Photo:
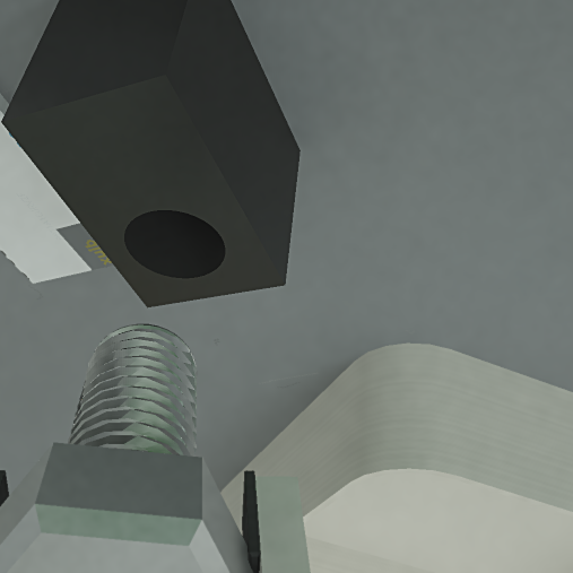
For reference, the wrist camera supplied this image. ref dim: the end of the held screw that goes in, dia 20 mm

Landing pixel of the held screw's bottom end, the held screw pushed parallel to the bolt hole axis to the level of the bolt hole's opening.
[171, 249]
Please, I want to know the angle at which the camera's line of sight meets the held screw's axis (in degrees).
30.0
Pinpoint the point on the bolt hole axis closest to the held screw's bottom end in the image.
[146, 366]
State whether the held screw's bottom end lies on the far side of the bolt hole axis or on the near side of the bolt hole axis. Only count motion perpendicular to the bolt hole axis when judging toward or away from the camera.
Far side
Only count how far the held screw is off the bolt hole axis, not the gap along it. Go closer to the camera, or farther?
Closer.
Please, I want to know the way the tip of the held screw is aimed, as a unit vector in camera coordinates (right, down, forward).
[-0.03, -0.39, 0.92]
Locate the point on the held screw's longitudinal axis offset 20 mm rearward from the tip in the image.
[134, 432]
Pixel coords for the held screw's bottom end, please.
[143, 369]
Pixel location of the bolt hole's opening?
[174, 245]
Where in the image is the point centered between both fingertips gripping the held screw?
[127, 496]
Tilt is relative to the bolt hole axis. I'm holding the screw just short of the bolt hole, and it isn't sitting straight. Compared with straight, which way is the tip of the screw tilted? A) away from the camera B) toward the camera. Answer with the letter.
A
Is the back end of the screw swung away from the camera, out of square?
No
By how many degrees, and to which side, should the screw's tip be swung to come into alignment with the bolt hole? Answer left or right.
2.5 degrees, right
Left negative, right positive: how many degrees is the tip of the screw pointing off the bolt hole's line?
-2.5°
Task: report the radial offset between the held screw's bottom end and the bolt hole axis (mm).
1.3
